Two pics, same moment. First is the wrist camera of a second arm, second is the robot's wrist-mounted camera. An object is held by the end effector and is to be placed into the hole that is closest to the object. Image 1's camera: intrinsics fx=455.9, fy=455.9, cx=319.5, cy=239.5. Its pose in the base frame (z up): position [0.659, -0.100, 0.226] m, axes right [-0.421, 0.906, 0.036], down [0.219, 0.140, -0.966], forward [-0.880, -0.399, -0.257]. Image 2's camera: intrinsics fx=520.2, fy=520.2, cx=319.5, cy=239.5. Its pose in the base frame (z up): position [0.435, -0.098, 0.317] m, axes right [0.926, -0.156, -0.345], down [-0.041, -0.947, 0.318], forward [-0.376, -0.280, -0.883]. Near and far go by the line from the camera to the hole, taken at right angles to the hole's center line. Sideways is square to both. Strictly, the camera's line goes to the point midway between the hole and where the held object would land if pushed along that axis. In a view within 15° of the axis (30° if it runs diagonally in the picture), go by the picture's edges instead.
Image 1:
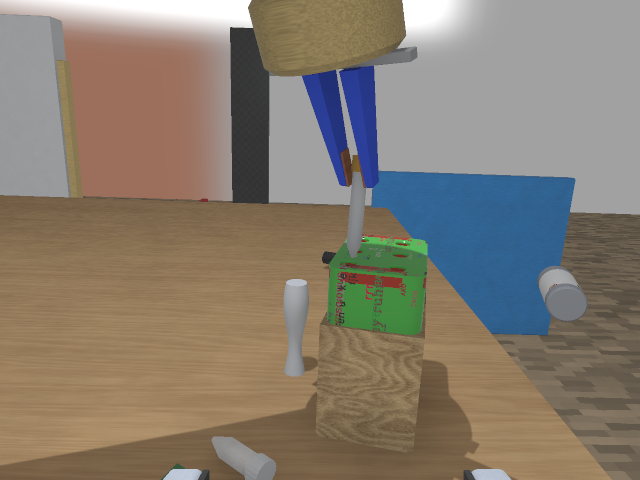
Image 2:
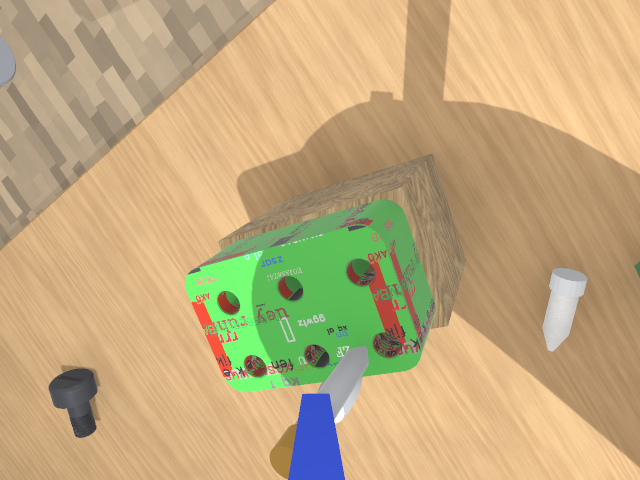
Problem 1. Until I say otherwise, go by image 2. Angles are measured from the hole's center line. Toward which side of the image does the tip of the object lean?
Right

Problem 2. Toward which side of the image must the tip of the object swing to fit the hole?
Left

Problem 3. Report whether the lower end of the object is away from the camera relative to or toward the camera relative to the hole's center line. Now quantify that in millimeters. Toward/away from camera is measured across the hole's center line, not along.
5.0 mm away

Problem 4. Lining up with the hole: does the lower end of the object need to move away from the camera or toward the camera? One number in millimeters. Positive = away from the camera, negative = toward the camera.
-5.0

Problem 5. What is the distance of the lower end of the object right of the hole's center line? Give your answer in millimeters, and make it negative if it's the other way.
-7.6

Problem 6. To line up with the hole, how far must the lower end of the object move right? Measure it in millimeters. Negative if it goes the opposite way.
7.6
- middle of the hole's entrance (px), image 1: (348, 263)
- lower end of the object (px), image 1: (352, 257)
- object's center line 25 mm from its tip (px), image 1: (355, 222)
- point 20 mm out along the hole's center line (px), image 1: (349, 235)
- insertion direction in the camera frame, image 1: [-0.04, 0.97, 0.26]
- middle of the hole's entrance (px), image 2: (386, 346)
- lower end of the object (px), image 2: (364, 348)
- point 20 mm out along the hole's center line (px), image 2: (373, 372)
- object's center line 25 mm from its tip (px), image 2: (342, 380)
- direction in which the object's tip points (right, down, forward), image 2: [0.40, -0.31, 0.86]
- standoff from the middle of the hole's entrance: 1.6 mm
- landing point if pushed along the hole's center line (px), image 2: (365, 346)
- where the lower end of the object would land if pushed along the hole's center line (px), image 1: (352, 259)
